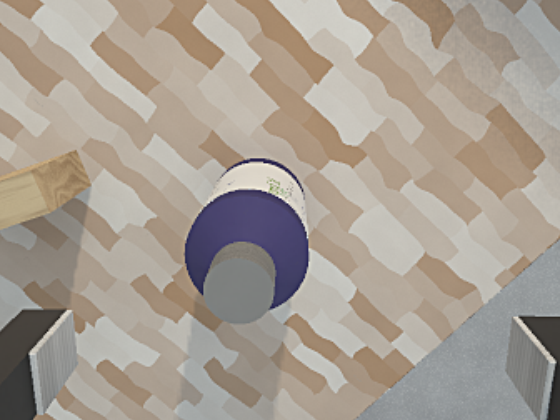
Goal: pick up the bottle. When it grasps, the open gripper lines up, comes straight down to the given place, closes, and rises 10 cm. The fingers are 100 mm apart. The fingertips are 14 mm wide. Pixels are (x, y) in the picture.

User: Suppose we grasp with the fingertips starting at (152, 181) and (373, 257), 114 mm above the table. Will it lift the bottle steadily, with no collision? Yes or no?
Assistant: No
